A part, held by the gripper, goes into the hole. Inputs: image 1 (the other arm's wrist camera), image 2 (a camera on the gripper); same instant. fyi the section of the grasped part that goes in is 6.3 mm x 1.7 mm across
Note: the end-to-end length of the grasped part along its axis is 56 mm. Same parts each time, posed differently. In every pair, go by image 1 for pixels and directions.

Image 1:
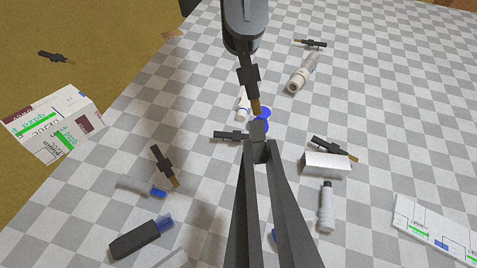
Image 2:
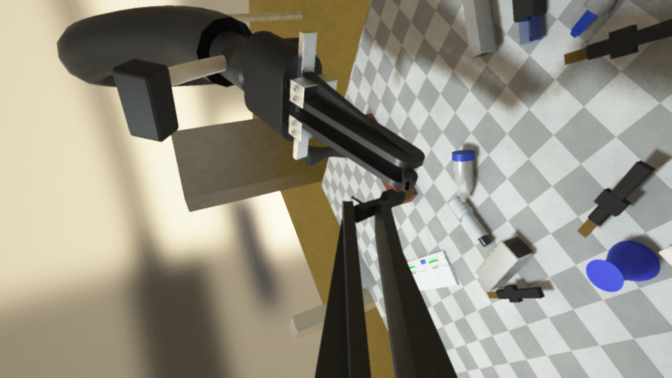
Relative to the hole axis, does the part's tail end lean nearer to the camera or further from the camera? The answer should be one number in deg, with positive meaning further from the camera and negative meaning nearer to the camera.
-33

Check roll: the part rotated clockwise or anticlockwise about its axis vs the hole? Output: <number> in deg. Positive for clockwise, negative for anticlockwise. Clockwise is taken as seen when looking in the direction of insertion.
12
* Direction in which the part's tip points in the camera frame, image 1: [0.25, 0.81, 0.53]

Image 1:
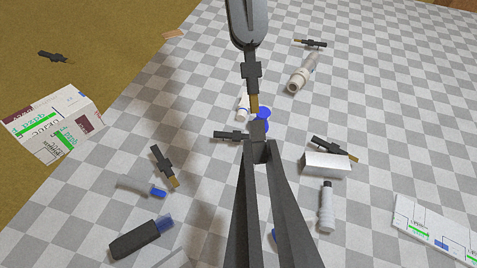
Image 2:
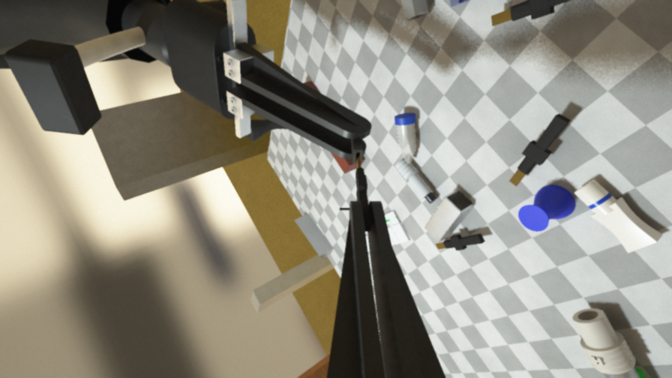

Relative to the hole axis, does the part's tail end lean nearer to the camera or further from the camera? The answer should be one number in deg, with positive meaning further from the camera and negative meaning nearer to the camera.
0

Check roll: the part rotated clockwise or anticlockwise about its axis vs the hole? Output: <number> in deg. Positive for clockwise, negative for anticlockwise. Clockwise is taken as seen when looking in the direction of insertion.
0
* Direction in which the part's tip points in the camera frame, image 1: [0.10, 1.00, 0.02]

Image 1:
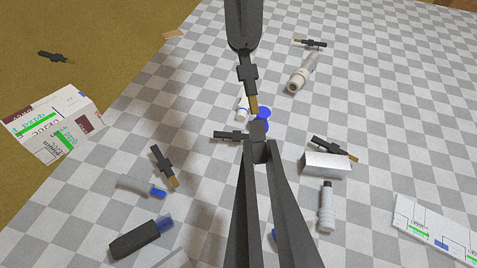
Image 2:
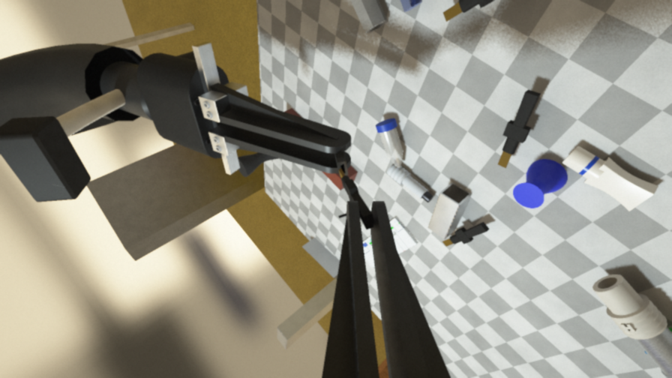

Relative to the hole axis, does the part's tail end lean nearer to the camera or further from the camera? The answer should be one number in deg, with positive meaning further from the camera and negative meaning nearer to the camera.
6

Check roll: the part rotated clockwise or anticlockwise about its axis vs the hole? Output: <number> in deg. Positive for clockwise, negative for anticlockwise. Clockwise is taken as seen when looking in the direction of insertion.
-5
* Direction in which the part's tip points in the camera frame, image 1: [0.19, 0.98, -0.10]

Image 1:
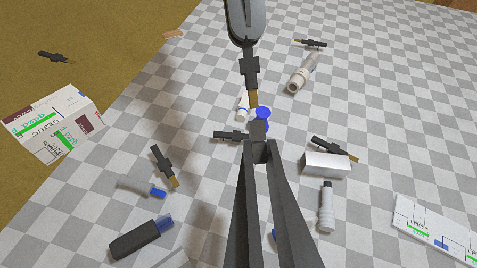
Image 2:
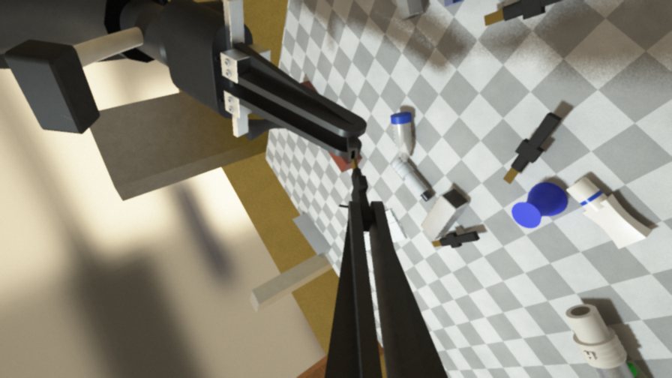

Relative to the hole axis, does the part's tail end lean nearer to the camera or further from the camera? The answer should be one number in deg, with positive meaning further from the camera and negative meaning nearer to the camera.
2

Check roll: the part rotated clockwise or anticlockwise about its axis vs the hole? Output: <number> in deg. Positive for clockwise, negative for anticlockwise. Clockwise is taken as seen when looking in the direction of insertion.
13
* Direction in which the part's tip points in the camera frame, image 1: [0.11, 0.99, -0.03]
